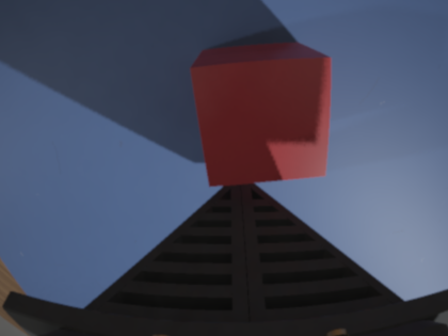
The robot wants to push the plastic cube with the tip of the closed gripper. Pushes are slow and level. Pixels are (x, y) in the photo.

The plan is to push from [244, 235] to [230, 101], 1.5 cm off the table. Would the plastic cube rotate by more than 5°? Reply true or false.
true
